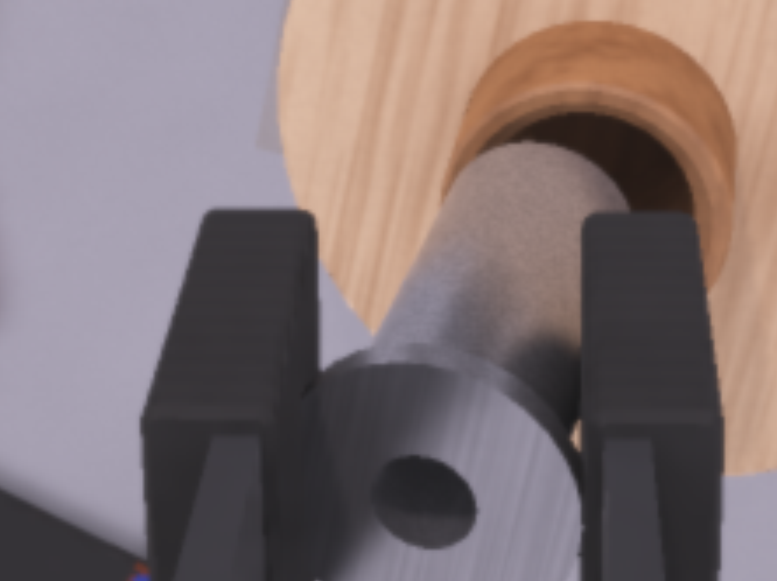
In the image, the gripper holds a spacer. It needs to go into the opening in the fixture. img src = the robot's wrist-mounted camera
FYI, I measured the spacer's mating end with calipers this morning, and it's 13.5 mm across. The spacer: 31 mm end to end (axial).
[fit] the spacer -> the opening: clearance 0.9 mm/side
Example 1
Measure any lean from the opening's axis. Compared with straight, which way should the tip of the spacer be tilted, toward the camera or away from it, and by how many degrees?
Away from the camera, 3°

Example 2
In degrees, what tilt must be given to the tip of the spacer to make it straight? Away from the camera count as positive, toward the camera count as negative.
+3°

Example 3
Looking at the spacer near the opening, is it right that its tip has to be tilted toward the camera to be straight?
No

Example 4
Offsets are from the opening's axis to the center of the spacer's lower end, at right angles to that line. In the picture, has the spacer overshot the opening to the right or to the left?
It has overshot to the left.

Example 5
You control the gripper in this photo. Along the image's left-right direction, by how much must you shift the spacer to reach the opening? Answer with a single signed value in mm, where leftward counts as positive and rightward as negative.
-2.9 mm

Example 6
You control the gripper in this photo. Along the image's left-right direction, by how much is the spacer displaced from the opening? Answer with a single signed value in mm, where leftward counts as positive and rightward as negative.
+2.9 mm

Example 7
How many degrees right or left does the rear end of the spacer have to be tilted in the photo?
5° right.

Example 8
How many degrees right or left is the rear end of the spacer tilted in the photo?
5° left.

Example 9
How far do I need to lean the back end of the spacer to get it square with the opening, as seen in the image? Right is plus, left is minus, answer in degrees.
5°
